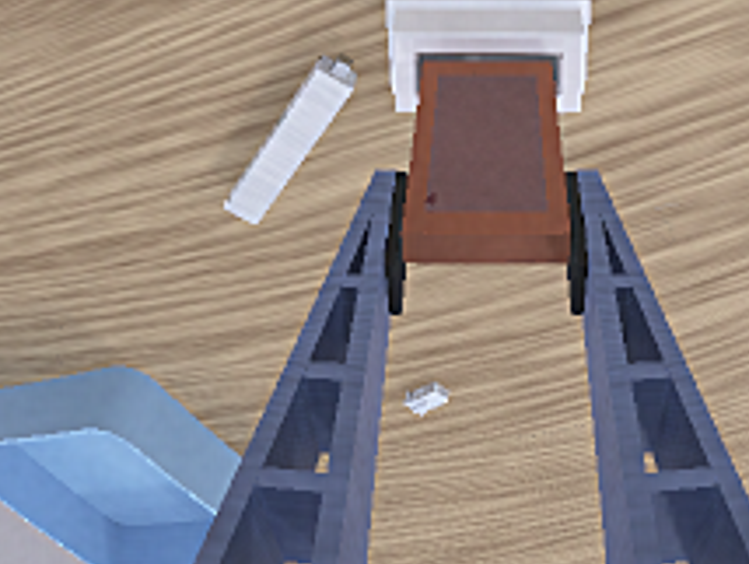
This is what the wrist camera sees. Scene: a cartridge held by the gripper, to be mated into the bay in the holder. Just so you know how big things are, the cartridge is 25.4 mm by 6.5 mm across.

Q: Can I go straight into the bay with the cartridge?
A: Yes. It's lined up and straight, so slide it straight in.
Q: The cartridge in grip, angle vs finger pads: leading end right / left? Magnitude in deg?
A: 0 deg
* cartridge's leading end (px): (487, 75)
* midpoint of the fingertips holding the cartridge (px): (486, 198)
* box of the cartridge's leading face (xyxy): [423, 61, 551, 89]
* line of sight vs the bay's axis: 33 deg
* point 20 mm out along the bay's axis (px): (488, 135)
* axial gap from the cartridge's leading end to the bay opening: 0 mm
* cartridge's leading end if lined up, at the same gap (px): (488, 76)
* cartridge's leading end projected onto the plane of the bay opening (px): (487, 75)
